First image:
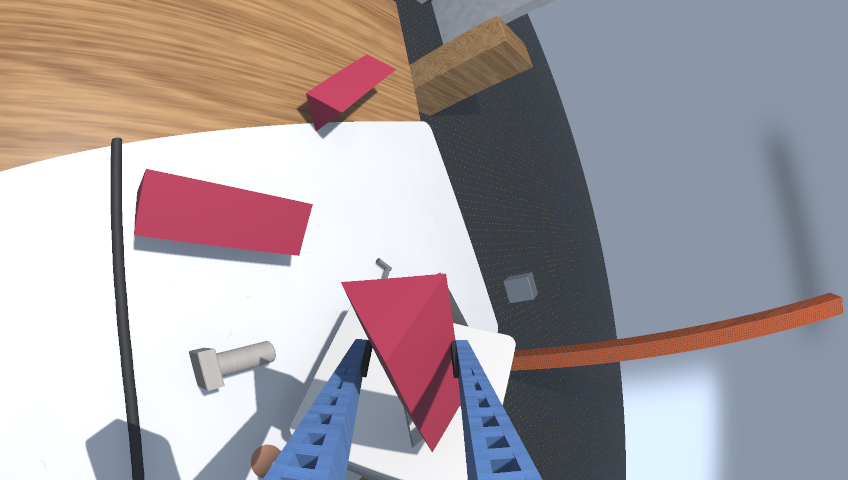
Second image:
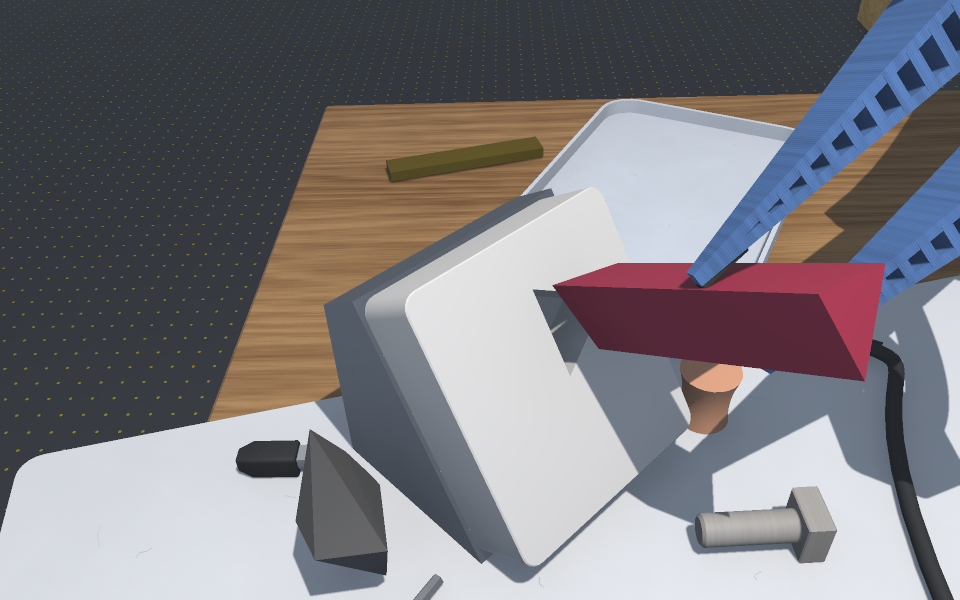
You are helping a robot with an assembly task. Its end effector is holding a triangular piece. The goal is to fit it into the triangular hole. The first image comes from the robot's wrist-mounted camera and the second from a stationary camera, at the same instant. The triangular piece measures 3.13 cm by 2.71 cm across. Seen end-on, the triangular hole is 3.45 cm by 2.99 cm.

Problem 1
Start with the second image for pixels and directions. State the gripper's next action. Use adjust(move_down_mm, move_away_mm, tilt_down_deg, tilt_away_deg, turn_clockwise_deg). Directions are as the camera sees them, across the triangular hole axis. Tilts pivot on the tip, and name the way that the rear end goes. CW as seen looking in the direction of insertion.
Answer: adjust(6.9, -1.1, -5, -1, 18)
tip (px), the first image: (432, 417)
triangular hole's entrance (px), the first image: (424, 413)
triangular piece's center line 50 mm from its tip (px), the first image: (416, 375)
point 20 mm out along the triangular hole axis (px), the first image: (421, 401)
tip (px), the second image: (590, 299)
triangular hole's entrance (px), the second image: (570, 320)
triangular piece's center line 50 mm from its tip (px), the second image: (707, 305)
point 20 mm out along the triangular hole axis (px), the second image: (609, 318)
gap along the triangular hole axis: 0.0097 m
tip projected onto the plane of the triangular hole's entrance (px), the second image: (571, 300)
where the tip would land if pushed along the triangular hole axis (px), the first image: (432, 422)
